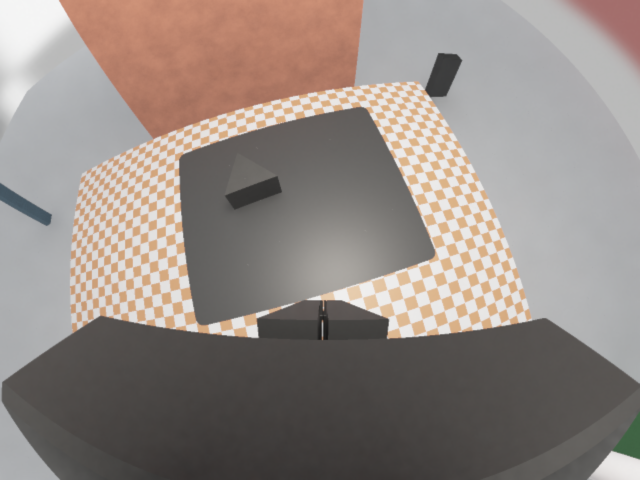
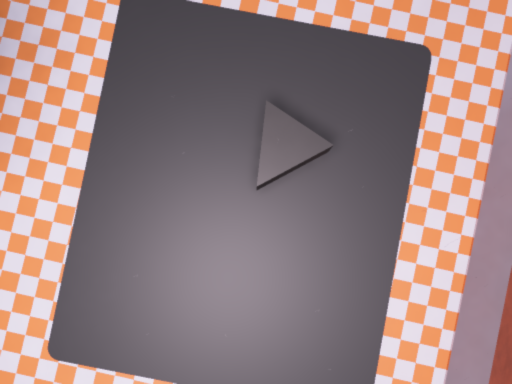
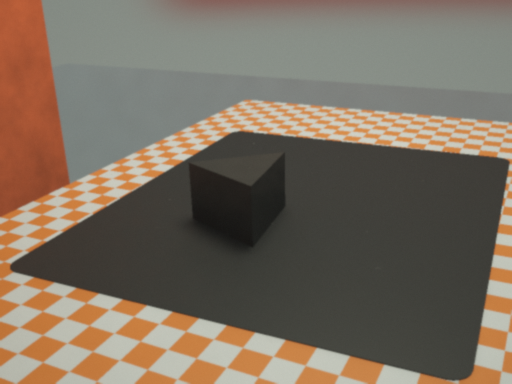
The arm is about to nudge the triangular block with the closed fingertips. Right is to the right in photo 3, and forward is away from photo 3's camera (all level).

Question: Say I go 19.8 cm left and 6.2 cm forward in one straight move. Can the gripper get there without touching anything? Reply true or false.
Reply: true
